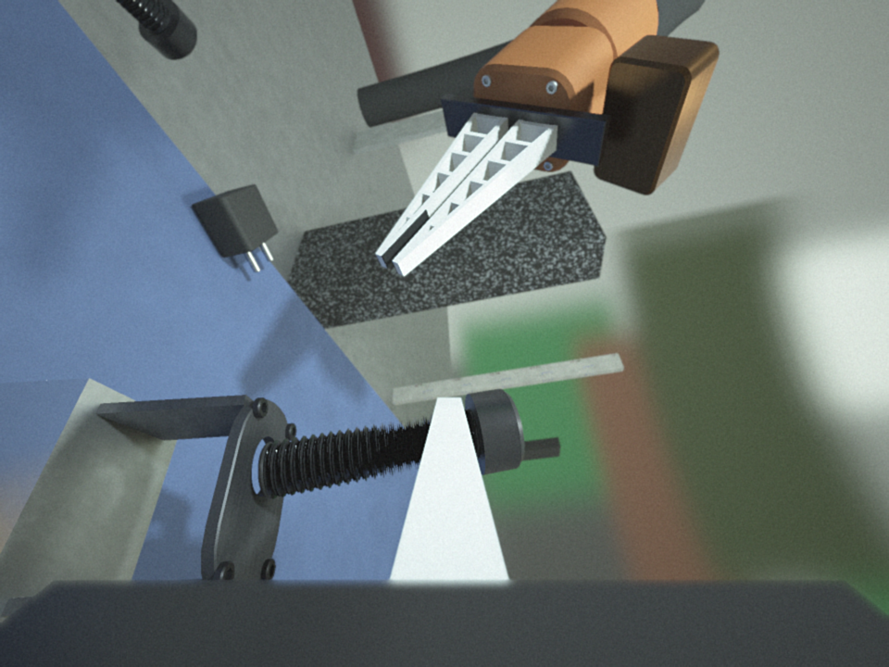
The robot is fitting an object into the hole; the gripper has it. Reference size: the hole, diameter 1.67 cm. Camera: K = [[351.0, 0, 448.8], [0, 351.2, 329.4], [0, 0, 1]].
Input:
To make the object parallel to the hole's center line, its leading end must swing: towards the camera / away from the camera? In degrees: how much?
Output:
away, 4 deg
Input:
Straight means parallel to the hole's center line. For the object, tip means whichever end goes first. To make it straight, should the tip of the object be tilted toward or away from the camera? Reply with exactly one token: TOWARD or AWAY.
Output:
AWAY
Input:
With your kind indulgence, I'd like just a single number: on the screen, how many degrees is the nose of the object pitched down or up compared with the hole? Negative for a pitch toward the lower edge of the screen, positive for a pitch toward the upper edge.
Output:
-6°
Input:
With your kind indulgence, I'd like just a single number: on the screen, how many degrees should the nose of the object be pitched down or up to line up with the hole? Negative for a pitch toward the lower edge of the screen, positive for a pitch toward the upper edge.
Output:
+6°
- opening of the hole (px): (265,465)
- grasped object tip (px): (267,470)
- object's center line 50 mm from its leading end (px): (439,439)
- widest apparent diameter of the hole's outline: 60 px
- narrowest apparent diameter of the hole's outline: 25 px
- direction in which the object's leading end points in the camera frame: [-0.98, 0.13, -0.15]
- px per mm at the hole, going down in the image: 3.6
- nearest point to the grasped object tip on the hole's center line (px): (273,465)
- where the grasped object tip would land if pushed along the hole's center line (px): (260,470)
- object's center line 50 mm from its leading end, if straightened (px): (442,457)
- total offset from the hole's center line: 3.6 mm
